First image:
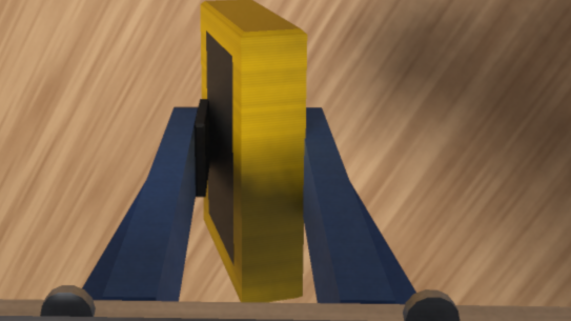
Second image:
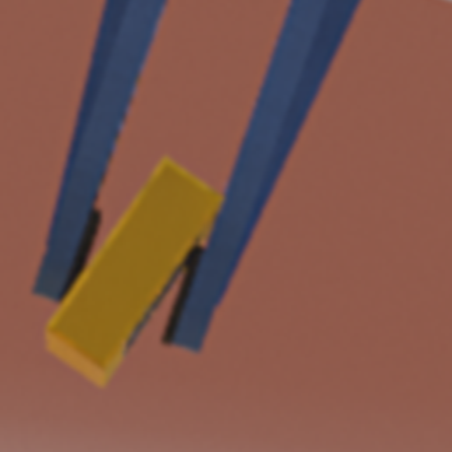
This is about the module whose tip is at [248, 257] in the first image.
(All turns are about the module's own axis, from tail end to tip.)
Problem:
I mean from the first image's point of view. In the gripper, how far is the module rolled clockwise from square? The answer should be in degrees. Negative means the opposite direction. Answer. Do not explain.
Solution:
-15.3

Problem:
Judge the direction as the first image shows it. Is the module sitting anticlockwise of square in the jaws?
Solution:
Yes
